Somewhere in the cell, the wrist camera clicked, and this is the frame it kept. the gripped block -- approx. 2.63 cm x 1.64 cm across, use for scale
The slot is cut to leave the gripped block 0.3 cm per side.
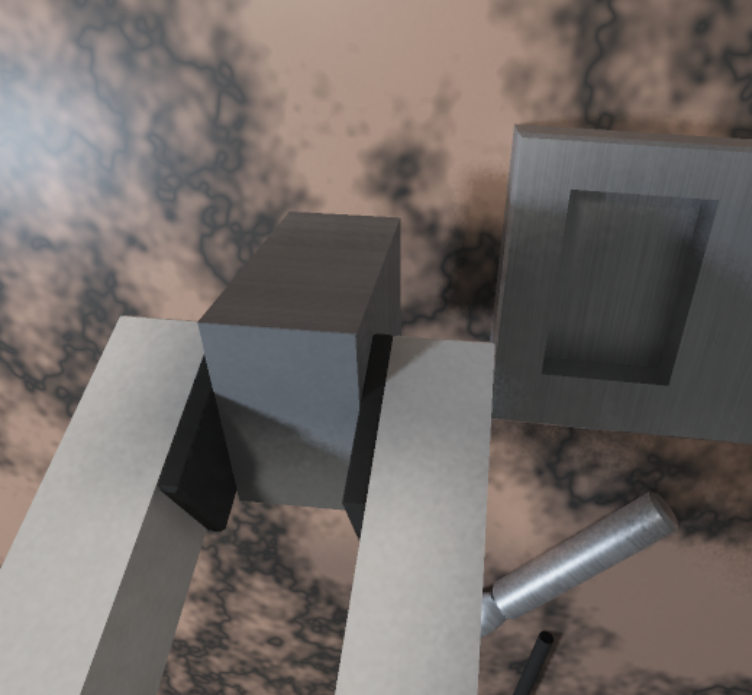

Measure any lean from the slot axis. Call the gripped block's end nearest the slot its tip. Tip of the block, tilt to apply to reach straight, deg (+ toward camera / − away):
-8°

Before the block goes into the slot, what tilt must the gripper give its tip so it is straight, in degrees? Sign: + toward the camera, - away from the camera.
-8°

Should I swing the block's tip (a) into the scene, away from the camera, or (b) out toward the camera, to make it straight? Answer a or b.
a

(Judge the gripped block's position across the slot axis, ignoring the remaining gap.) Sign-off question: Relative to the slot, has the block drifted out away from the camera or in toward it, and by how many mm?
In toward the camera, 3 mm

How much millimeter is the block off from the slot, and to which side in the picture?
44 mm to the left
